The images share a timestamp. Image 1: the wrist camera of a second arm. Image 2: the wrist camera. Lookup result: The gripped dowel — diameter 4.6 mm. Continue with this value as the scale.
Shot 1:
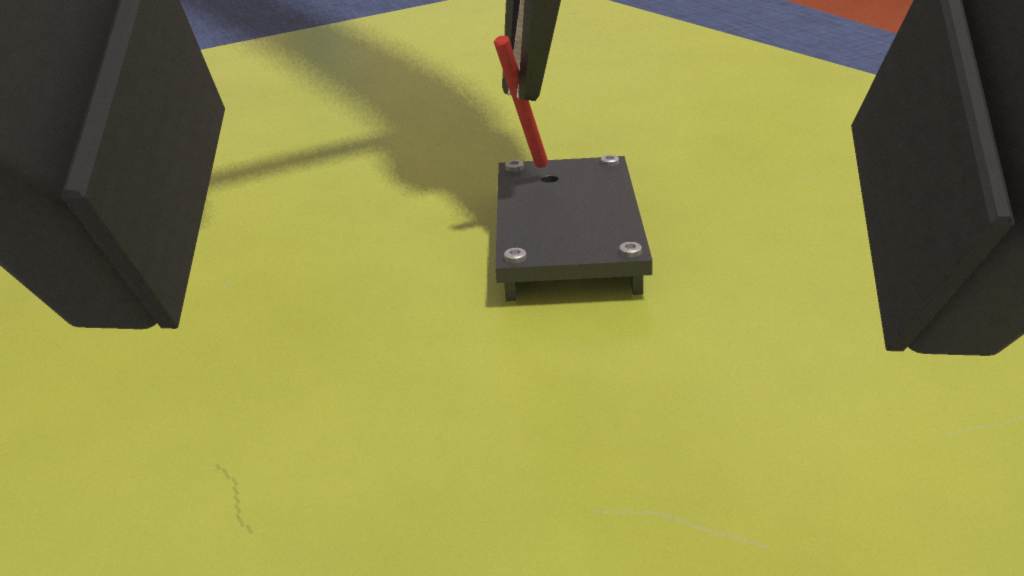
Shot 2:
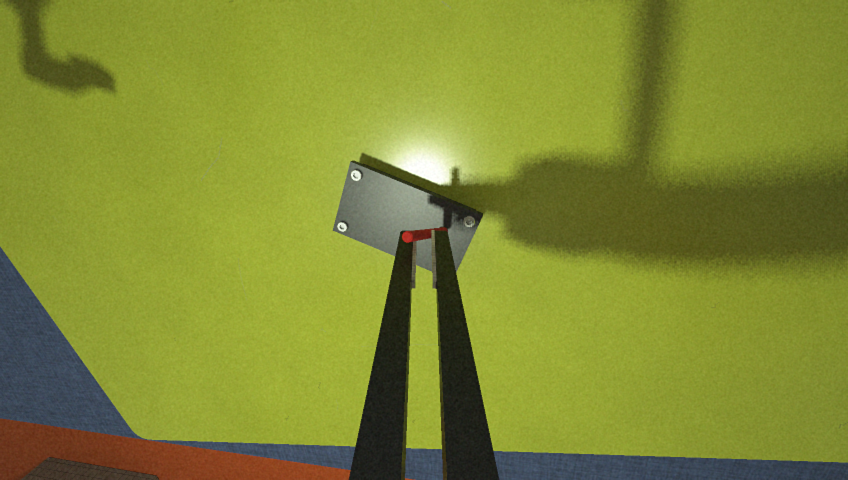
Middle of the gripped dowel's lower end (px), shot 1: (541, 164)
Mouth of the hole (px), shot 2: (442, 231)
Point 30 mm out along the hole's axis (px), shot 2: (434, 254)

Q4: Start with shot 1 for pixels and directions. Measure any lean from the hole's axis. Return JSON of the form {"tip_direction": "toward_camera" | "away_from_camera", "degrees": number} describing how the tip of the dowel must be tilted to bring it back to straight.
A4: {"tip_direction": "toward_camera", "degrees": 17}

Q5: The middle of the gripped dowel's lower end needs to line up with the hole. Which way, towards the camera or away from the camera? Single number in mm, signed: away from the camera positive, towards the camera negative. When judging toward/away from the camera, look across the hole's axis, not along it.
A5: -0.5
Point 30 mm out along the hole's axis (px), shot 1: (546, 90)
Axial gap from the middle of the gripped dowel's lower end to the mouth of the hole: 5.1 mm
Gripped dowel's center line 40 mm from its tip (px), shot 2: (415, 235)
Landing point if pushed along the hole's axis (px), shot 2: (445, 228)

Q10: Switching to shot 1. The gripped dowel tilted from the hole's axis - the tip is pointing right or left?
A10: Right
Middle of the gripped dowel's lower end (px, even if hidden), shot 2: (443, 231)
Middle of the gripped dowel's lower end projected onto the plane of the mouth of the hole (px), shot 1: (542, 178)
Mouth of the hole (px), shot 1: (549, 178)
